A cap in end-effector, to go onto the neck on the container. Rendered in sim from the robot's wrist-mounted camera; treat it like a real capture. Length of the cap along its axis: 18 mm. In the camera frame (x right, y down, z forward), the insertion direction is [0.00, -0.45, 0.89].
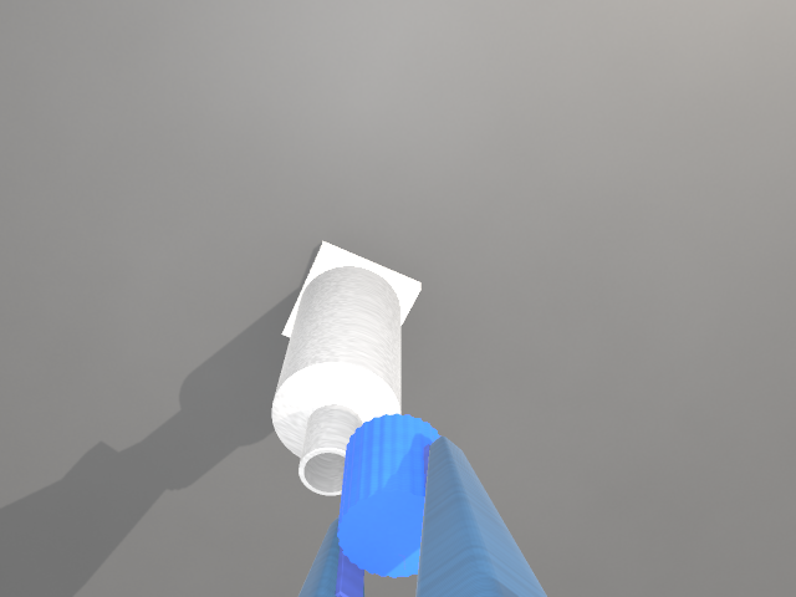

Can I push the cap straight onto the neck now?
No. Move the cap 11 mm left and 8 mm away from the camera. Then slide it straight on.
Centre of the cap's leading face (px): [396, 454]
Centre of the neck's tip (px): [329, 472]
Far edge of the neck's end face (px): [328, 496]
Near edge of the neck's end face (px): [330, 448]
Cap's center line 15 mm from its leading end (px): [395, 521]
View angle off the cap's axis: 39°
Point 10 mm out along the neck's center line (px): [323, 514]
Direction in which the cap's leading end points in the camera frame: [0.00, -0.45, 0.89]
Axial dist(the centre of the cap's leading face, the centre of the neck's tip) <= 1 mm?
No
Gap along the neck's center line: 4 mm
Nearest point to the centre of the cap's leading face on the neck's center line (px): [327, 489]
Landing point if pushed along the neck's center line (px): [396, 438]
